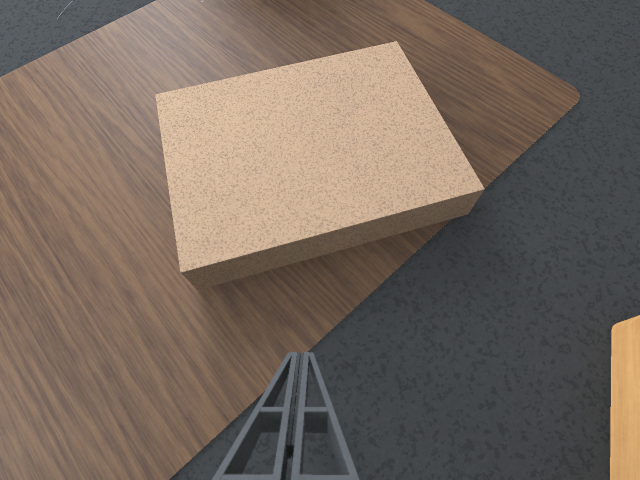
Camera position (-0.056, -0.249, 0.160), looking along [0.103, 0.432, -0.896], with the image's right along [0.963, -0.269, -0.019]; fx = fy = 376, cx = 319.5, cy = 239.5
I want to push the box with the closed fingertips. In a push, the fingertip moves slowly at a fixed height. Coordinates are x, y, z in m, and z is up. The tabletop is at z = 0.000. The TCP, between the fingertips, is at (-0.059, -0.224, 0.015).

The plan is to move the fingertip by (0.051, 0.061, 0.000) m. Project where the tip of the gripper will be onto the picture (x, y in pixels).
(376, 192)

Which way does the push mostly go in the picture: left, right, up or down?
up

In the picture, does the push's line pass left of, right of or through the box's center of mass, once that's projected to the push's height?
Right of it

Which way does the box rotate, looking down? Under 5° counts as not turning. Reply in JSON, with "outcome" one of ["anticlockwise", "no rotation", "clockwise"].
{"outcome": "anticlockwise"}
